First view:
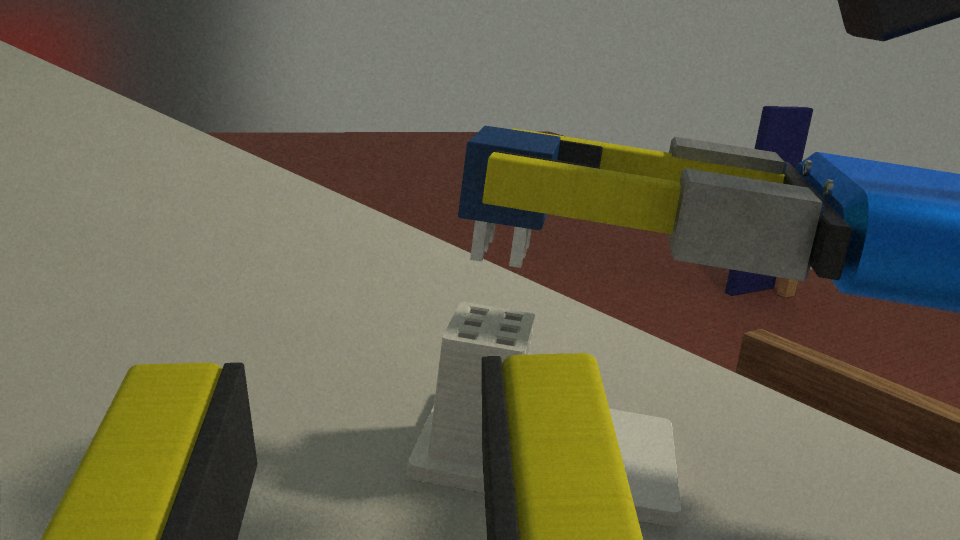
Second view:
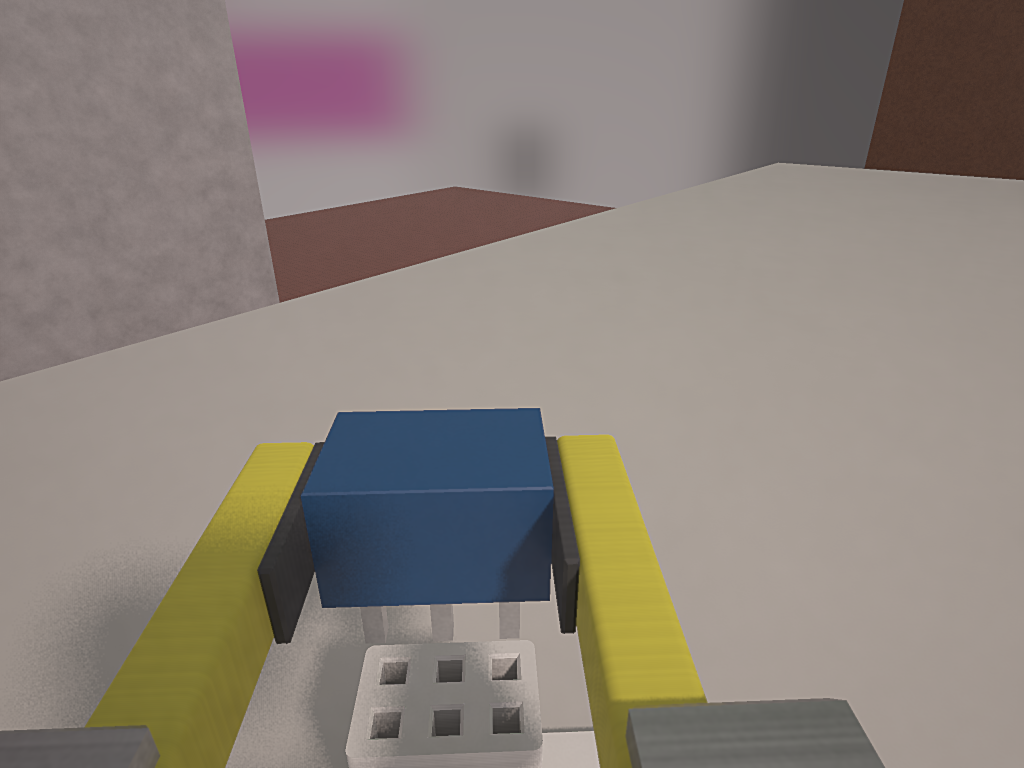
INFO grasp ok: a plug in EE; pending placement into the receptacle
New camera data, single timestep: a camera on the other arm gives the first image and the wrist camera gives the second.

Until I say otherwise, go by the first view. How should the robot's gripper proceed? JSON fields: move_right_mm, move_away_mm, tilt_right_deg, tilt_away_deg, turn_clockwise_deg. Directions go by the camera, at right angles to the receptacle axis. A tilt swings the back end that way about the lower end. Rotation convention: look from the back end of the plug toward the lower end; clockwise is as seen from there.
{"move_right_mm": 0.0, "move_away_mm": -0.8, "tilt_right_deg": 0, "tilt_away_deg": 0, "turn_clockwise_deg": 0}
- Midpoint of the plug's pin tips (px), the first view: (500, 252)
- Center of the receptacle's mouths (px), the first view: (490, 325)
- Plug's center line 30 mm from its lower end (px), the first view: (513, 159)
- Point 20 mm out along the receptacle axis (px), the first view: (499, 266)
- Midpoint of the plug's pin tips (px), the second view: (445, 607)
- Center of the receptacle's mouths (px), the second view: (447, 693)
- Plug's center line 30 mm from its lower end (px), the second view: (436, 477)
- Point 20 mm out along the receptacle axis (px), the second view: (442, 623)
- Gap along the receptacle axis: 24 mm
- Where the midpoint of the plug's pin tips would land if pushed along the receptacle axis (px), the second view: (451, 692)
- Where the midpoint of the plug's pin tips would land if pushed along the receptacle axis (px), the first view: (491, 324)
